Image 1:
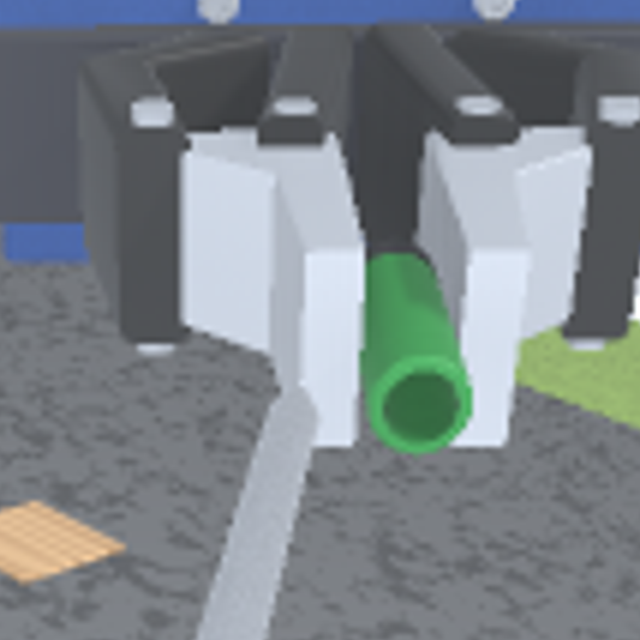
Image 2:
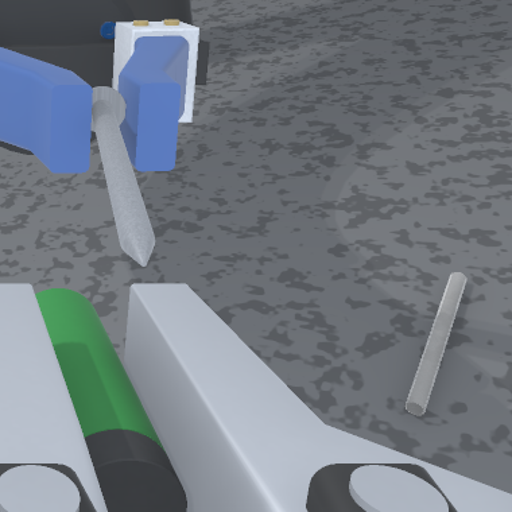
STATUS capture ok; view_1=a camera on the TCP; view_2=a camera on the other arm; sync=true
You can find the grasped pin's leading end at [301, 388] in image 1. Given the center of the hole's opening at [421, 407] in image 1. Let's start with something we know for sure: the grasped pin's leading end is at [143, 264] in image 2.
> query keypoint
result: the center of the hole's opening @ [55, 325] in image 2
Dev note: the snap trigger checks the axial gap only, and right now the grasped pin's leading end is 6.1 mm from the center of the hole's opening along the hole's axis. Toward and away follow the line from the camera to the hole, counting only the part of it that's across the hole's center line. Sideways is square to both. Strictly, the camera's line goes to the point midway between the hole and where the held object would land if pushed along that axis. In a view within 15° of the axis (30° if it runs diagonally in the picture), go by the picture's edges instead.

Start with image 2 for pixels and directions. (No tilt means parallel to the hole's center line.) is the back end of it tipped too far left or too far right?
right
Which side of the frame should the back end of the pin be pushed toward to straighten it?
Left
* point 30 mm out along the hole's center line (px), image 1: [464, 578]
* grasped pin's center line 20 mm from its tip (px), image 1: [273, 488]
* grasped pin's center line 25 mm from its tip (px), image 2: [123, 188]
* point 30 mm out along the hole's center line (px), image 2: [18, 226]
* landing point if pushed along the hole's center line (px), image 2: [159, 287]
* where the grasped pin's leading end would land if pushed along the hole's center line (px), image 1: [297, 359]
